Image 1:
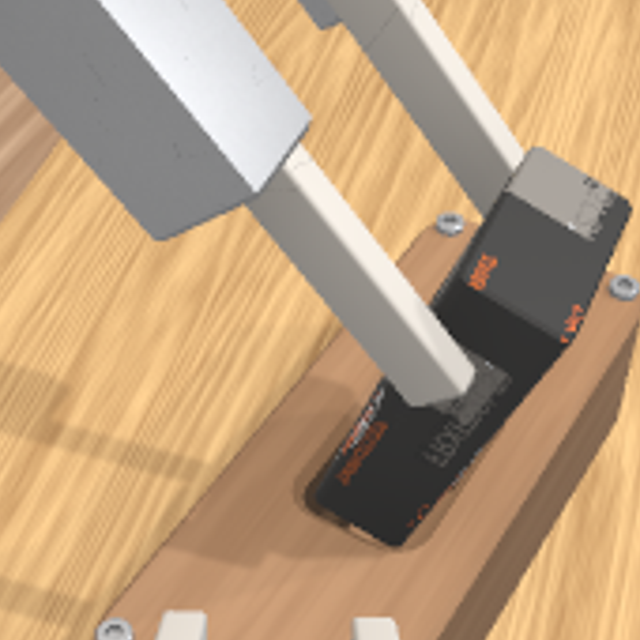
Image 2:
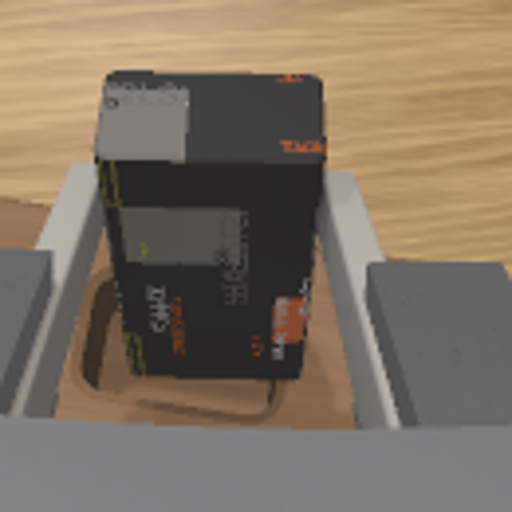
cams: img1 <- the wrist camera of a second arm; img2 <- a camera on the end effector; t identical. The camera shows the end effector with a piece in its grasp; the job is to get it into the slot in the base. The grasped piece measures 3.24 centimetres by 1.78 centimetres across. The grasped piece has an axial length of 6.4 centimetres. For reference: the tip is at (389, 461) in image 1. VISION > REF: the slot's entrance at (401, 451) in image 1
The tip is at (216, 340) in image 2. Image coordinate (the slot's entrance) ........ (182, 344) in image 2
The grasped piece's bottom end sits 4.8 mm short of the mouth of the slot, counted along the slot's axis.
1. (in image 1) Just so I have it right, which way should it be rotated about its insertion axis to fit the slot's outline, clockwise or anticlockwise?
Clockwise

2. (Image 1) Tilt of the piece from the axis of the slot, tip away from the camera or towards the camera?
away

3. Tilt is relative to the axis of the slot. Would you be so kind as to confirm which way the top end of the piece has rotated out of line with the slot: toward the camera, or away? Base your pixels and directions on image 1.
Toward

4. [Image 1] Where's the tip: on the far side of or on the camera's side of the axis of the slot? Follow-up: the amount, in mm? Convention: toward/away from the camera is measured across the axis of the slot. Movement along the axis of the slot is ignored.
camera's side, 6.3 mm

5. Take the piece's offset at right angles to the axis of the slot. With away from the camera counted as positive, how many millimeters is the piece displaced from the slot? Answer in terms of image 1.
-6.3 mm

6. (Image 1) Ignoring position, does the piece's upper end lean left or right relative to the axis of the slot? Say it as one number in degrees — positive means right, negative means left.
20

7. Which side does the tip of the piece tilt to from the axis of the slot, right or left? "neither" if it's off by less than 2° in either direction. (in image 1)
left
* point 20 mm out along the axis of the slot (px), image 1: (403, 379)
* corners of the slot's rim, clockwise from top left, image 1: (396, 363), (505, 408), (407, 552), (292, 497)
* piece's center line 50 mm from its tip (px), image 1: (508, 297)
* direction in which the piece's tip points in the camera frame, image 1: [-0.32, 0.49, 0.81]
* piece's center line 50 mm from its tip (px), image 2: (212, 176)
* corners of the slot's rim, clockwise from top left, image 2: (97, 271), (287, 300), (271, 417), (75, 385)
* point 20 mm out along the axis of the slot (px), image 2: (178, 327)
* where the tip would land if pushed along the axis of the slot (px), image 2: (216, 344)
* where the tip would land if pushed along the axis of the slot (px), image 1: (388, 478)

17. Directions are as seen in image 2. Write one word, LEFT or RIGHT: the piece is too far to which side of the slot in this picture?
RIGHT

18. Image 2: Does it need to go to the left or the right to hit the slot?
left

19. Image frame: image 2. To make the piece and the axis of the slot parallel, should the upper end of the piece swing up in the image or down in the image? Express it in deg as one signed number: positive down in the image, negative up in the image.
21
